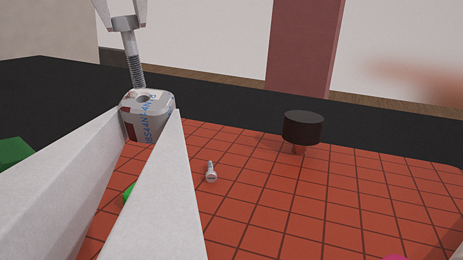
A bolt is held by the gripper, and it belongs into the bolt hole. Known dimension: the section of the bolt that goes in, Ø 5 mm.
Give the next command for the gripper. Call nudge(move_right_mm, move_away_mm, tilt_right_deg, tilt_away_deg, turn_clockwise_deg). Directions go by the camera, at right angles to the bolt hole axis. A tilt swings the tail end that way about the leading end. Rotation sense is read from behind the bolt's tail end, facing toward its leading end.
nudge(0.0, 0.0, 0, -21, 0)
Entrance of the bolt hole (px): (142, 97)
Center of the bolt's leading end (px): (140, 87)
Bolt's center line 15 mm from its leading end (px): (131, 49)
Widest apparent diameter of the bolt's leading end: 13 px
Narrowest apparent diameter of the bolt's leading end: 3 px
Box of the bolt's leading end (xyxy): [133, 85, 146, 89]
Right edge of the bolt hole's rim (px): (148, 95)
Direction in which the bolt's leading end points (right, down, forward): [0.11, 0.91, 0.39]
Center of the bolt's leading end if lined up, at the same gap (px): (140, 87)
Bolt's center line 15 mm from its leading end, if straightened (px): (132, 53)
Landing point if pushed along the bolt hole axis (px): (142, 97)
